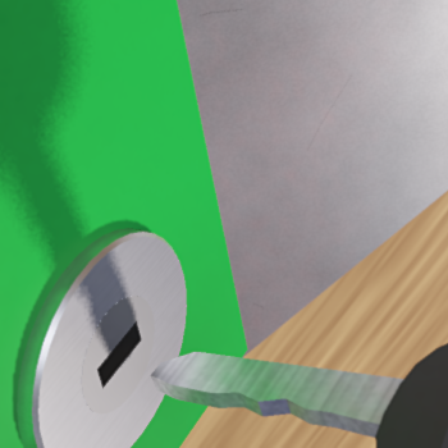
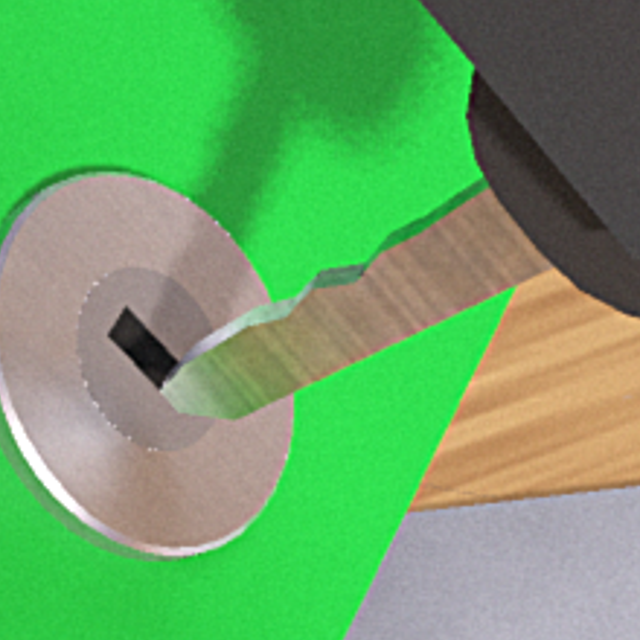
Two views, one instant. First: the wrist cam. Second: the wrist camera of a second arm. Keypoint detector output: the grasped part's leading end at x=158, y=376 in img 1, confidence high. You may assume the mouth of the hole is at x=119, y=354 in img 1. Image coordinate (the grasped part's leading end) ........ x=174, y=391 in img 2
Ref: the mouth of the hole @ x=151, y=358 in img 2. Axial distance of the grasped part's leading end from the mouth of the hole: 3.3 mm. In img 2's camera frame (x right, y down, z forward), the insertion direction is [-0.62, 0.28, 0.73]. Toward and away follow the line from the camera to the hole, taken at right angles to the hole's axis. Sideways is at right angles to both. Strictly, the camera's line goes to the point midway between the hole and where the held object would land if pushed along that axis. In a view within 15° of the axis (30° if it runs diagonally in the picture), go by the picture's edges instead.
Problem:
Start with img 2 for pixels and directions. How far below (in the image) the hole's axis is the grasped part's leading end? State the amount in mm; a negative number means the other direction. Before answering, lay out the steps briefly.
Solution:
Tip at x=174, y=391, hole at x=151, y=358
Gap along the axis ≈ 3.3 mm
Pushed straight in, it lands at x=140, y=404
Its miss has a component of 39.1 px toward the bottom of the picture
Scale that way ≈ 15.75 px/mm
Offset = 39.1 / 15.75 = 2.5 mm
Answer: 2.5
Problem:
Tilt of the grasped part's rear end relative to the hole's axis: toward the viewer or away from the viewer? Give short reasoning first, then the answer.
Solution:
If it were straight, the grasped part would be seen about 44° from end-on
It's seen about 52° from end-on
Its rear end leans 52 - 44 = 8° away from the viewer, so its tip points toward the viewer
Answer: Away
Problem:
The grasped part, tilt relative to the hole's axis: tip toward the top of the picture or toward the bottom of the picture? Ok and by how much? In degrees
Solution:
Down, 4°
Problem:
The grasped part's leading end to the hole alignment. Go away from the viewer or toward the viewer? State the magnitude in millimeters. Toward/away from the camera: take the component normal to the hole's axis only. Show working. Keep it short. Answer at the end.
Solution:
Img 2: tip at x=174, y=391, hole at x=151, y=358
Img 1: tip at x=158, y=376, hole at x=119, y=354
Let g be the gap along the axis, d the offset away from img 2's camera, and s the offset downward in img 2
s ≈ 2.5 mm
In img 2 it looks 0.5 mm out along the axis: 0.69 g + 0.72 d - 0.01 s = 0.5
In img 1 it looks 4.5 mm out along the axis: 0.86 g - 0.22 d + 0.46 s = 4.5
Solving: g = 3.3 mm, d = -2.4 mm
Answer: Away, 2.4 mm
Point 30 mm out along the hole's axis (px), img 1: x=385, y=425
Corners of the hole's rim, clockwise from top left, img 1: x=136, y=320, x=141, y=339, x=102, y=388, x=96, y=369
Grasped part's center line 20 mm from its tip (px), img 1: x=325, y=400
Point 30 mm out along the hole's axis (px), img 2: x=500, y=216
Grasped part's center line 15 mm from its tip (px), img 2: x=355, y=300
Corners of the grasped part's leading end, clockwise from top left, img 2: x=170, y=371, x=189, y=392, x=178, y=412, x=159, y=391
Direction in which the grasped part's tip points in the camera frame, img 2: [-0.68, 0.38, 0.62]
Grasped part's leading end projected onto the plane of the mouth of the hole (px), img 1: x=131, y=368
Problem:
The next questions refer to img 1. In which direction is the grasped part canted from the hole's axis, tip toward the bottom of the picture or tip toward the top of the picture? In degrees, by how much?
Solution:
Down, 6°
